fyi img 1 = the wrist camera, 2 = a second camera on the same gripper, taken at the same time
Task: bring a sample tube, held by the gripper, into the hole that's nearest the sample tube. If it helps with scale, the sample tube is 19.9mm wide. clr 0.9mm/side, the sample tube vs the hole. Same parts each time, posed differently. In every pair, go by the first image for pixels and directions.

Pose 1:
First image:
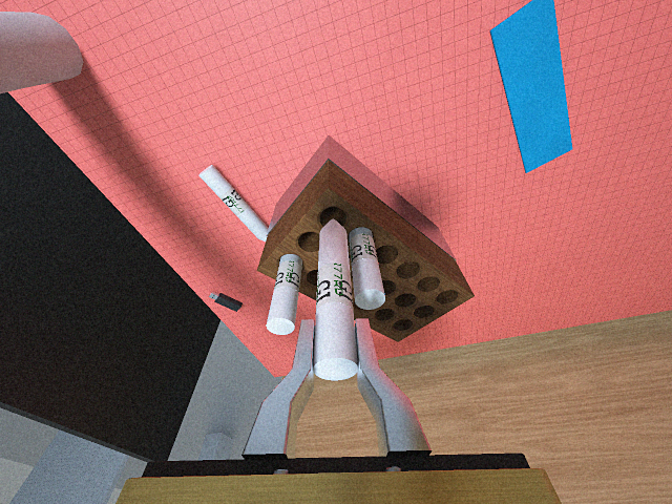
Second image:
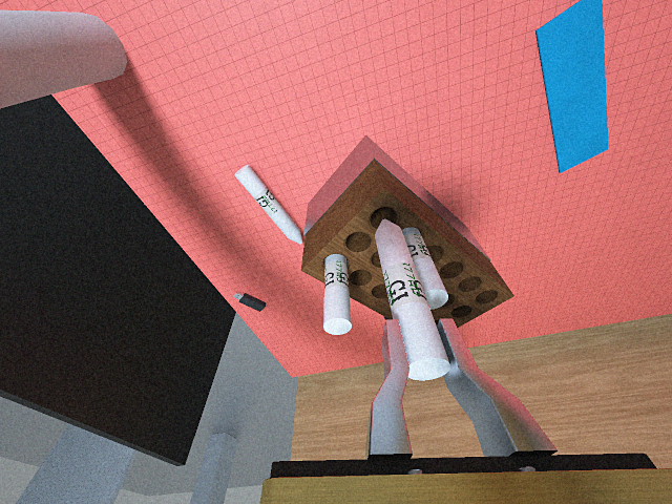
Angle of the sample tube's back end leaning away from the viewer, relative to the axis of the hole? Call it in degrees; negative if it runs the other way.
0

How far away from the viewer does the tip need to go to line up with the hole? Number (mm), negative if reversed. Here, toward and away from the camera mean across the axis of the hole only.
0.0

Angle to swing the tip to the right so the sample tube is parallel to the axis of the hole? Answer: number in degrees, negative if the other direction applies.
0
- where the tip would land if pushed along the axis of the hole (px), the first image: (333, 220)
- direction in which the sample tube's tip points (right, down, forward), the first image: [-0.02, -0.63, 0.78]
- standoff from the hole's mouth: 2.3 mm

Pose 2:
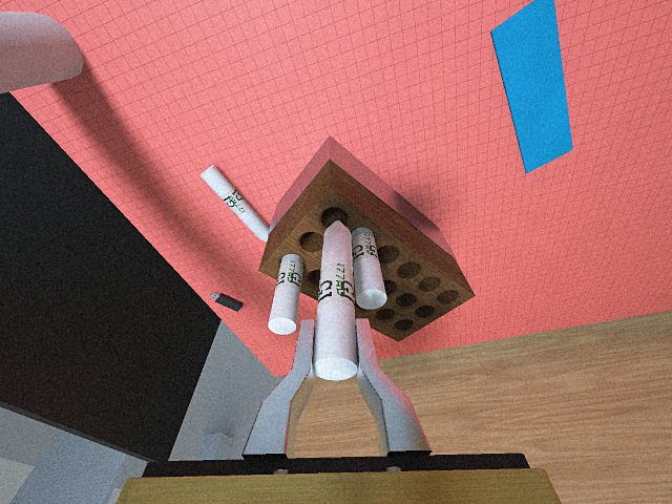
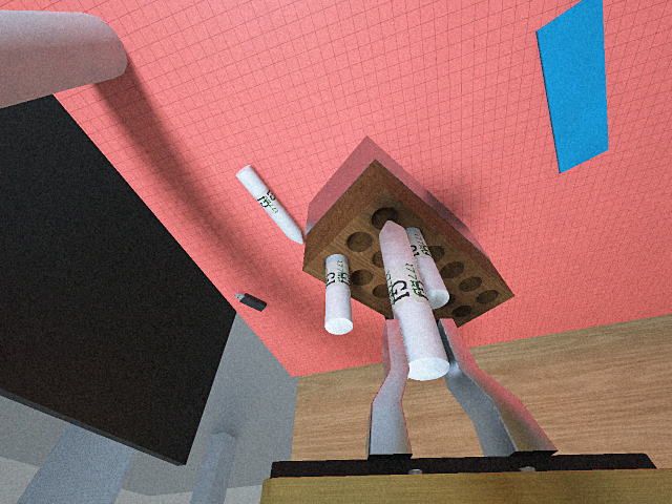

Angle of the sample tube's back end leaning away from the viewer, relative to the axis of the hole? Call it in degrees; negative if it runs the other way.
-1

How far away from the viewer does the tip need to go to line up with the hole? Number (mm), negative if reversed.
-0.6

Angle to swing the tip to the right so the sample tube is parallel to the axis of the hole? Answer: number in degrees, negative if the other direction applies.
-2
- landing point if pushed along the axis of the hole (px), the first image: (337, 220)
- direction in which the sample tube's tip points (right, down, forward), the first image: [0.02, -0.62, 0.78]
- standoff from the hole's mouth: 3.0 mm
